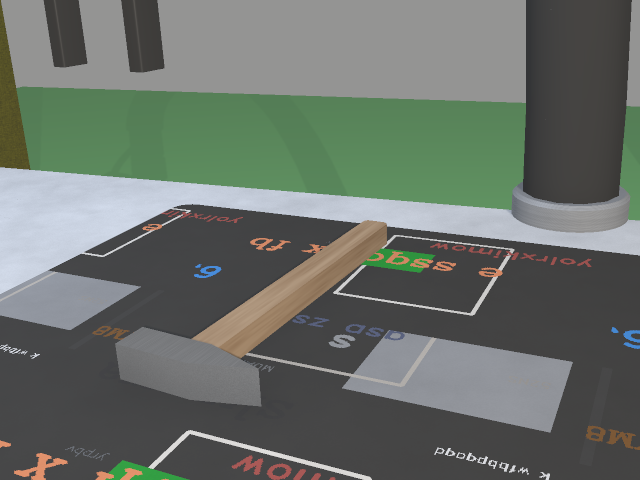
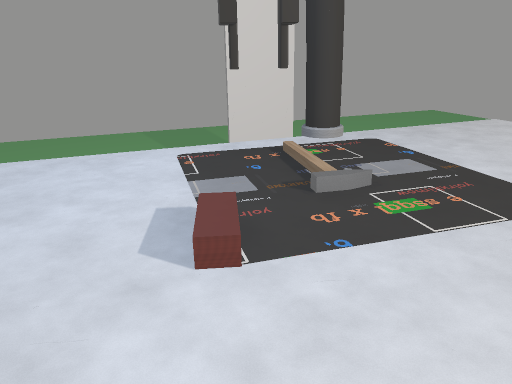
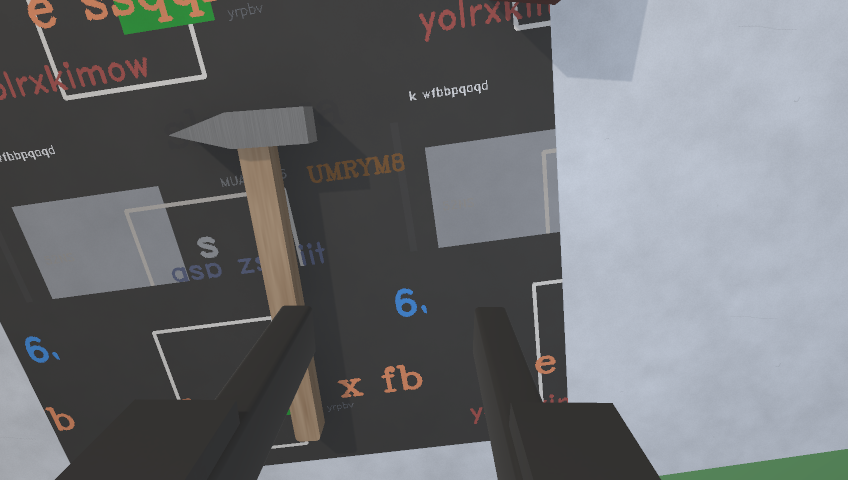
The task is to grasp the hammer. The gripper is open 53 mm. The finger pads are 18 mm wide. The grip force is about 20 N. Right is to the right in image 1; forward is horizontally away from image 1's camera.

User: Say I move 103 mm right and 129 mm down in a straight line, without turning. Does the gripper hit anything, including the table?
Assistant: No.
